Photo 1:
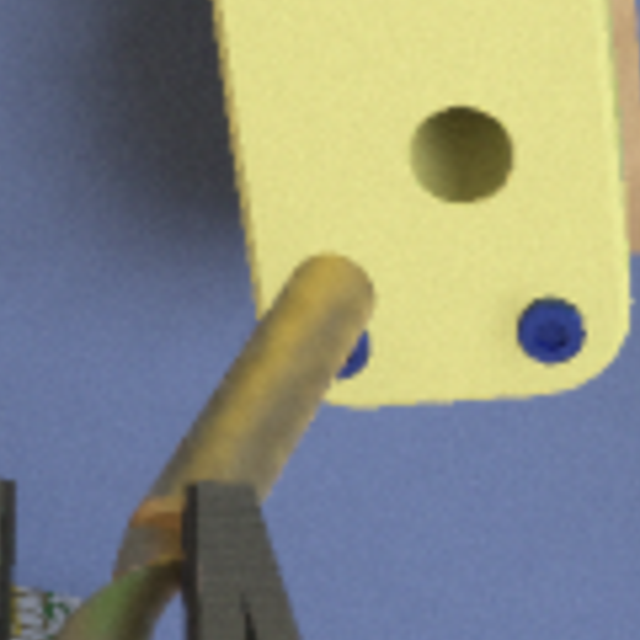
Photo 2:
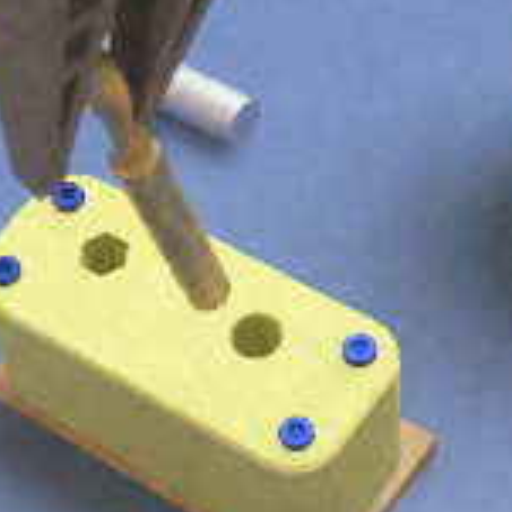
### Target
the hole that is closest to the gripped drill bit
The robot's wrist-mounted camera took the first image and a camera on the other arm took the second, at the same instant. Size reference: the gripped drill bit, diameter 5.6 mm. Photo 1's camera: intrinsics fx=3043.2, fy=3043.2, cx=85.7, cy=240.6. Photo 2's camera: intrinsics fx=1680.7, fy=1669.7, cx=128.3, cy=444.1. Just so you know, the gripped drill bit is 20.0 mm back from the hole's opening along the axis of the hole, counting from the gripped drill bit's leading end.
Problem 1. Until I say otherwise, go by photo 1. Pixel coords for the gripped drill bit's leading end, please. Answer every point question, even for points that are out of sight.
[333, 291]
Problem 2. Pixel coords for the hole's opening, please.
[460, 156]
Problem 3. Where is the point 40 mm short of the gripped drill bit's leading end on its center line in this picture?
[138, 607]
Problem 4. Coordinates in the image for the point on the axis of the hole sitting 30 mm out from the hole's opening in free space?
[443, 351]
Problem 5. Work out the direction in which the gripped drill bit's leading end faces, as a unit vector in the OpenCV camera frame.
[0.32, -0.38, 0.87]
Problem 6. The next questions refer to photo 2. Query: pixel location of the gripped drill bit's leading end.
[209, 292]
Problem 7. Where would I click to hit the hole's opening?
[256, 335]
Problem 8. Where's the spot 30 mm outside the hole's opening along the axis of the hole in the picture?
[234, 201]
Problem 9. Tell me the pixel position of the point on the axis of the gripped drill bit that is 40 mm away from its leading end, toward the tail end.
[115, 121]
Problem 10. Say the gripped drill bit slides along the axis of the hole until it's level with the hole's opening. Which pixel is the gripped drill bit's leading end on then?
[226, 375]
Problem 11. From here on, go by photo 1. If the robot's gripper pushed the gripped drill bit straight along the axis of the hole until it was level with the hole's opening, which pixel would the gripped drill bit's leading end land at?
[354, 167]
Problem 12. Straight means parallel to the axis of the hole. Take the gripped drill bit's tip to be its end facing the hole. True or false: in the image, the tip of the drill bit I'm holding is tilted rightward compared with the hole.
True
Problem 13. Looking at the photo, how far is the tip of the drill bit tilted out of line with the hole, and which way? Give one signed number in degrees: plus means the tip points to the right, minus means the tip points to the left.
10.2°
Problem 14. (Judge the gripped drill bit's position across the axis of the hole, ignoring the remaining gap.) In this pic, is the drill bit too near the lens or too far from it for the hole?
Too far
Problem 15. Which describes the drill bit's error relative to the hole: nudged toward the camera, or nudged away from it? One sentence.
It's nudged away from the camera.
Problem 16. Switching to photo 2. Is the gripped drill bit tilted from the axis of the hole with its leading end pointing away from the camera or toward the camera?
Away
